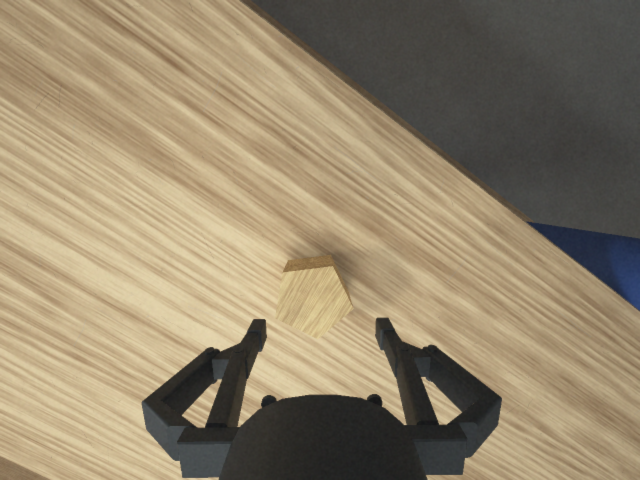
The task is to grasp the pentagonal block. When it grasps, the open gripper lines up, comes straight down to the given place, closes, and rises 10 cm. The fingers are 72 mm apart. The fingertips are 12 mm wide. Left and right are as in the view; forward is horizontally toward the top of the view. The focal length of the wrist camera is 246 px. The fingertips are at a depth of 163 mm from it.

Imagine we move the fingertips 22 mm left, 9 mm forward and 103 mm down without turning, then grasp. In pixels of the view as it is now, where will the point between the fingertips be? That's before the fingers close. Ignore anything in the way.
(299, 267)

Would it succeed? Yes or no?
No

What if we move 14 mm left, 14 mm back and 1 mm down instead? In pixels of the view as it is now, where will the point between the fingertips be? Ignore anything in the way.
(300, 346)

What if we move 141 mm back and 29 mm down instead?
(320, 454)
